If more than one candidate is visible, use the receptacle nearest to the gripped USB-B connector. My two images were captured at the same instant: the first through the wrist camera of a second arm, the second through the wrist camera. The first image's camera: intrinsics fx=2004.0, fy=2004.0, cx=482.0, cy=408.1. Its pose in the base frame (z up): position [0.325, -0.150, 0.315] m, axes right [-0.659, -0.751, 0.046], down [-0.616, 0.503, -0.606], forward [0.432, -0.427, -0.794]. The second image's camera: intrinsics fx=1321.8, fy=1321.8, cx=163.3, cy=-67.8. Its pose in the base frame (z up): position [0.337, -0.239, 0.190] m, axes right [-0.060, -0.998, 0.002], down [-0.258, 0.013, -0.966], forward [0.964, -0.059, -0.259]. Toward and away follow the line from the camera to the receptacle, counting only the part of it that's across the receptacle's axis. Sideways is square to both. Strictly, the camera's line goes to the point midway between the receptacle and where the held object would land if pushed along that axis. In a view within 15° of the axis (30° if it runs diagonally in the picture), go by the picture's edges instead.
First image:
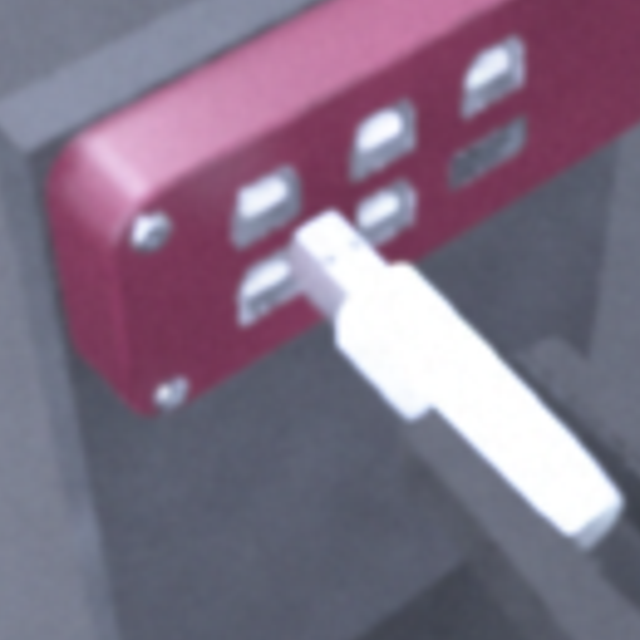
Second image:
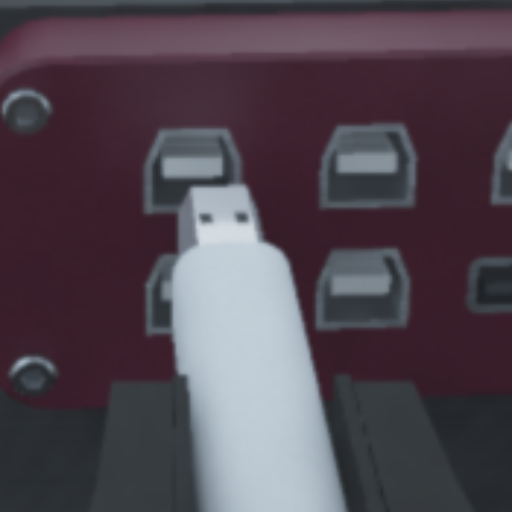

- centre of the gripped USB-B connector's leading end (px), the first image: (312, 239)
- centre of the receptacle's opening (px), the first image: (266, 205)
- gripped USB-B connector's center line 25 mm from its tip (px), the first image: (440, 376)
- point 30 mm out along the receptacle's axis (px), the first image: (421, 349)
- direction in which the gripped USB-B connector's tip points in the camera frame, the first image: [-0.65, -0.69, 0.31]
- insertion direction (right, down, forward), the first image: [-0.66, -0.62, 0.43]
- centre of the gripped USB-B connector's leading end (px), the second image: (217, 215)
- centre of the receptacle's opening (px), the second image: (193, 170)
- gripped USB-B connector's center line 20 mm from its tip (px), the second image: (239, 347)
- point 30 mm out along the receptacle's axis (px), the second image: (222, 322)
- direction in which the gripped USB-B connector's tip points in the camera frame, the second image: [-0.06, -0.39, 0.92]
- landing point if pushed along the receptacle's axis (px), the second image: (211, 186)
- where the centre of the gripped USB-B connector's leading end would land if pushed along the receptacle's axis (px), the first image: (279, 208)
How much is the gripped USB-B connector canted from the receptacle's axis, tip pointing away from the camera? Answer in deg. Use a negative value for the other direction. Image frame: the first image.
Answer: -7
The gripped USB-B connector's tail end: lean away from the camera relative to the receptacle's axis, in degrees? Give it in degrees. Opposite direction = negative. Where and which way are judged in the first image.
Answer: 7
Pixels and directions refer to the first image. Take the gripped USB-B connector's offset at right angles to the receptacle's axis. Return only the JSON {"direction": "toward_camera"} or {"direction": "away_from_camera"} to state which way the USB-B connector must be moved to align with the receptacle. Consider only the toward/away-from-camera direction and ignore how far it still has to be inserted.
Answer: {"direction": "toward_camera"}
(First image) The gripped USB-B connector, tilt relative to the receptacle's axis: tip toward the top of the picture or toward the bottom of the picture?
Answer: up
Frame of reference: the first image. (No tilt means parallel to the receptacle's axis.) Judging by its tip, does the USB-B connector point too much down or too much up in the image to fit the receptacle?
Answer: up
